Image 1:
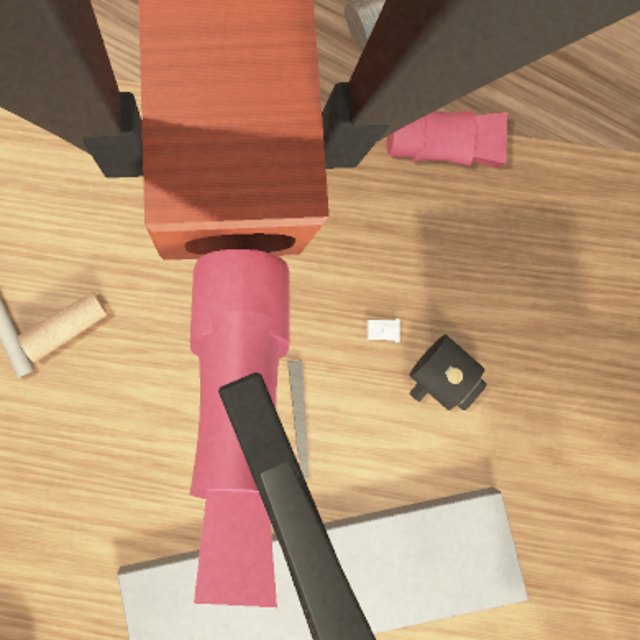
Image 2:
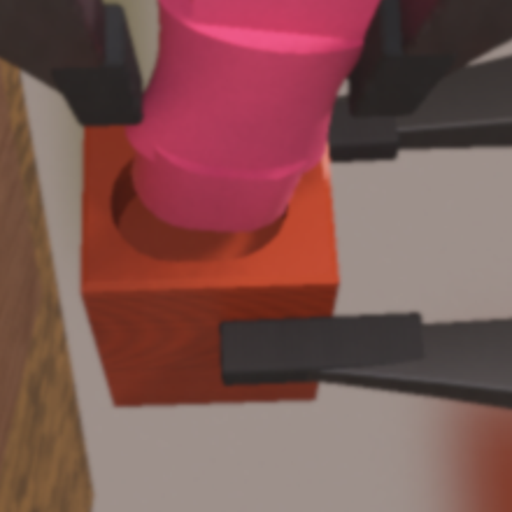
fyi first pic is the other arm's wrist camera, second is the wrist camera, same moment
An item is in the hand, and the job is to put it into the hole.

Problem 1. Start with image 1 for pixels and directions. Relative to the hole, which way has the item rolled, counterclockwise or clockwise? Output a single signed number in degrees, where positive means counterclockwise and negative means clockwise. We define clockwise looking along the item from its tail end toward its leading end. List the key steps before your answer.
Across its leading end, its midline runs from [196, 269] to [285, 272]
Matched to the hole, that would run from [196, 269] to [285, 272]
So it's rolled about 0°
So: 0

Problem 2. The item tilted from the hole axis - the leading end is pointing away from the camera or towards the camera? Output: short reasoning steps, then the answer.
If it were straight, the item would be seen about 83° from end-on
It's seen about 71° from end-on
Its tail end leans 83 - 71 = 12° towards the camera, so its leading end points away from the camera
So: away

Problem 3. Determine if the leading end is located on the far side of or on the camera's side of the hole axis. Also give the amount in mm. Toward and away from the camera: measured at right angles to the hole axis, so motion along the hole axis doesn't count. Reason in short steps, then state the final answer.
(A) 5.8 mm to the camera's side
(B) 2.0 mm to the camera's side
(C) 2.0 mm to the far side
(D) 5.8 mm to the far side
Image 1: leading end at [240, 270], hole at [239, 245]
Image 2: leading end at [210, 182], hole at [199, 199]
Let g be the gap along the axis, d the offset away from image 1's camera, and s the offset to the right in image 1
s ≈ 0.0 mm
In image 1 it looks 5.1 mm out along the axis: 0.99 g + 0.15 d = 5.1
In image 2 it looks 2.0 mm across the axis (right is positive): -1.0 d + 0.02 s = 2.0
Solving: g = 5.5 mm, d = -2.0 mm
So: B

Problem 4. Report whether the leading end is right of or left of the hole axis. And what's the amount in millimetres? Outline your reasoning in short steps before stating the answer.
Leading end at [240, 270], hole at [239, 245]
Gap along the axis ≈ 5.5 mm
Pushed straight in, it lands at [239, 243]
Its miss has a component of 0.1 px left
Scale that way ≈ 4.9 px/mm
Offset = 0.1 / 4.9 = 0.0 mm
So: 0.0 mm

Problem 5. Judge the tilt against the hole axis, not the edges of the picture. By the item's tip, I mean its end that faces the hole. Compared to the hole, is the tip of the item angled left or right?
Right.

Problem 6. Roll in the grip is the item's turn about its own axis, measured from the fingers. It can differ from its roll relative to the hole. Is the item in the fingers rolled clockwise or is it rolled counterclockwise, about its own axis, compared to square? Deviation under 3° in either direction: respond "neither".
neither
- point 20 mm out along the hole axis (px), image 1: [244, 343]
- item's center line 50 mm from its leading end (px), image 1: [234, 537]
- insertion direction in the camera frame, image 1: [-0.04, -0.98, 0.20]
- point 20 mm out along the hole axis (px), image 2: [196, 136]
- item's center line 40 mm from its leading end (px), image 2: [269, 17]
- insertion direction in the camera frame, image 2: [0.02, 0.45, 0.89]
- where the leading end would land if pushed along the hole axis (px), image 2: [211, 198]

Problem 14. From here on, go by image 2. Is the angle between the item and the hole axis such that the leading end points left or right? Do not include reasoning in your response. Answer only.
left

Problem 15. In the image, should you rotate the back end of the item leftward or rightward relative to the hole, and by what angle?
Leftward, 12°
